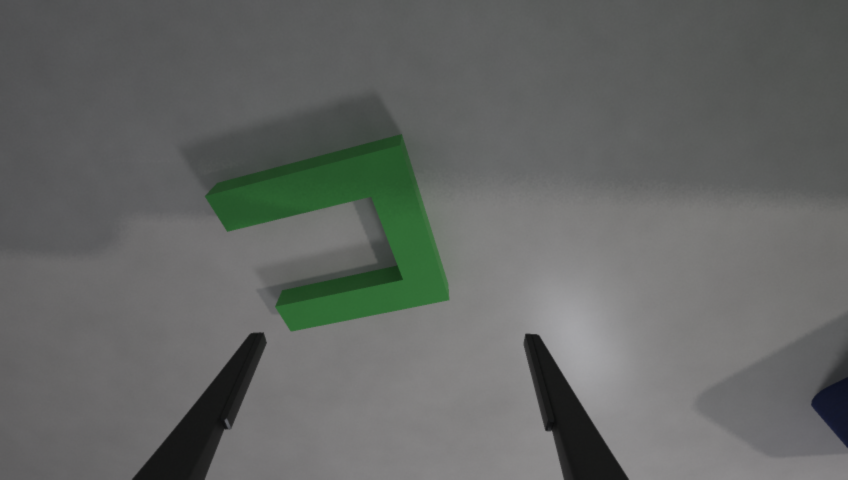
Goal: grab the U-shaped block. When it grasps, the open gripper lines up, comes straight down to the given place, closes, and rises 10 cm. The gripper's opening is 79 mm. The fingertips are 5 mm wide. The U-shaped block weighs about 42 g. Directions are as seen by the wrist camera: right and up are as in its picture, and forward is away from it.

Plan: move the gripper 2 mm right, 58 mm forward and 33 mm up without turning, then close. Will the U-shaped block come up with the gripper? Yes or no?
Yes

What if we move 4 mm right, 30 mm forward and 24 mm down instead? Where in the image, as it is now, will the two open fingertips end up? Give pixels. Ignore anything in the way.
[305, 382] and [514, 383]

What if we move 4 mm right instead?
[280, 336] and [538, 338]
